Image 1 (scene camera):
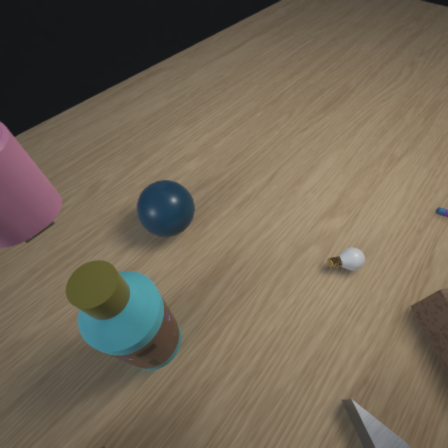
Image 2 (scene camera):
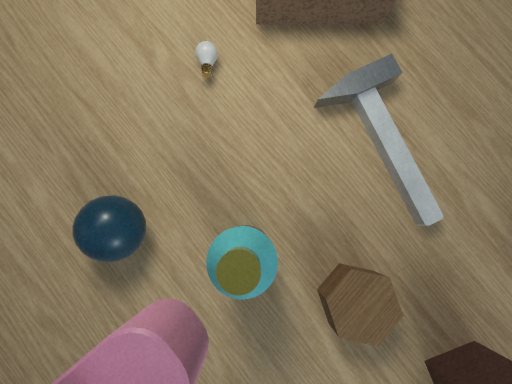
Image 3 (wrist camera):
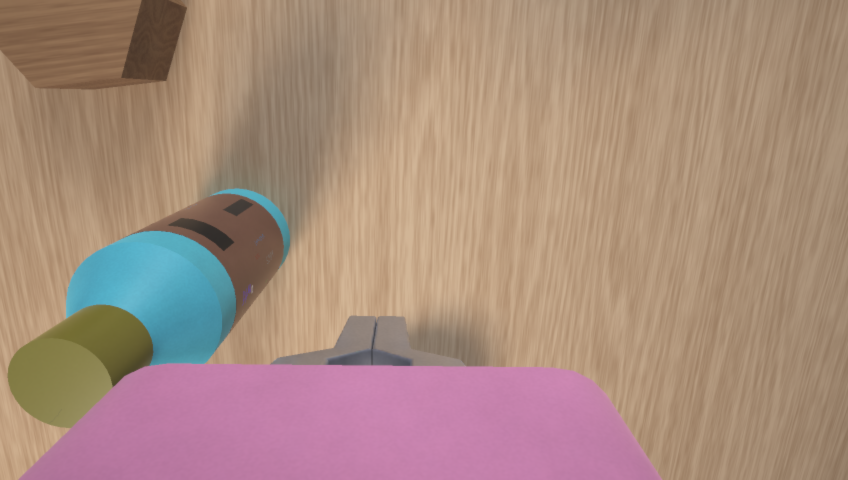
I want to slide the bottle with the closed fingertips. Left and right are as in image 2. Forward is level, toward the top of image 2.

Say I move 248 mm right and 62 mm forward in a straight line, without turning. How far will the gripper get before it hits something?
All the way
